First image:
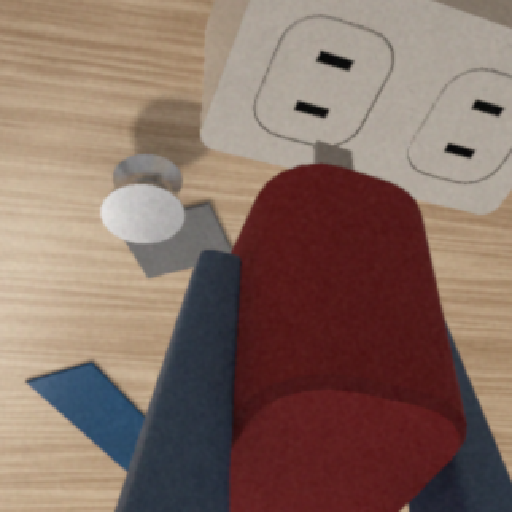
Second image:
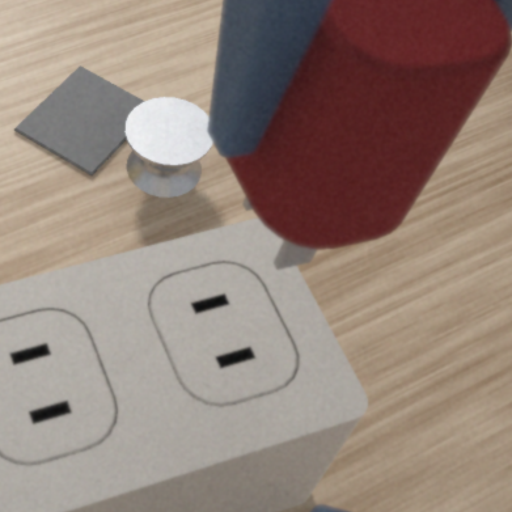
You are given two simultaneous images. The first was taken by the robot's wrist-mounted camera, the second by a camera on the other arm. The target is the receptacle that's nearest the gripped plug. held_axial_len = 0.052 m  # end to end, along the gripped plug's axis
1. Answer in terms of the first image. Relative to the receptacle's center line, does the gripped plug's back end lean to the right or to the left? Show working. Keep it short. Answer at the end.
Tip at (318, 175)
50 mm back along its center line: (327, 451)
If it were straight, that would be at (364, 456)
The difference has a component of 34.3 px to the left
At about 8.77 px/mm, that's 34.3 / 8.77 = 3.9 mm
Its back end leans asin(3.9 / 50) = 4° that way, so its tip points to the right
Final answer: left

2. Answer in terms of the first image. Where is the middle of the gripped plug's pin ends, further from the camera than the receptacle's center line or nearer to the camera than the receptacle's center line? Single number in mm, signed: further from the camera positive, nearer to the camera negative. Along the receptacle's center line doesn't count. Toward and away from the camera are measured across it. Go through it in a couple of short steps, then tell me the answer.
The first image: tip at (318, 175), receptacle at (323, 85)
The second image: tip at (275, 234), receptacle at (222, 330)
Let g be the gap along the axis, d the offset away from the first image's camera, and s the offset to the right in the first image
s ≈ -4.0 mm
In the first image it looks 14.8 mm out along the axis: 0.55 g + 0.83 d + 0.02 s = 14.8
In the second image it looks 3.7 mm across the axis (right is positive): -0.93 d - 0.37 s = 3.7
Solving: g = 30.7 mm, d = -2.4 mm
Final answer: -2.4

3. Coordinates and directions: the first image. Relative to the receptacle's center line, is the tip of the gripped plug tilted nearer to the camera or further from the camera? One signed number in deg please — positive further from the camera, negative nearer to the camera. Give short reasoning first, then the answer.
Tip at (318, 175)
50 mm back along its center line: (327, 451)
If it were straight, that would be at (364, 456)
The difference has a component of 9.7 px nearer to the camera
At about 4.31 px/mm, that's 9.7 / 4.31 = 2.3 mm
Its back end leans asin(2.3 / 50) = 3° that way, so its tip points further from the camera
Final answer: 3
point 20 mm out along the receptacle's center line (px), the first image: (335, 144)
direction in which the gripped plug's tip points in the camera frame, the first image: [-0.03, -0.60, 0.80]
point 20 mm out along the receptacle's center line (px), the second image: (239, 274)
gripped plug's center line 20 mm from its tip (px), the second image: (312, 155)
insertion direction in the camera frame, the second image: [-0.05, 0.54, 0.84]
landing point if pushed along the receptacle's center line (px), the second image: (244, 324)
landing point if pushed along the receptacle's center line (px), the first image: (302, 79)
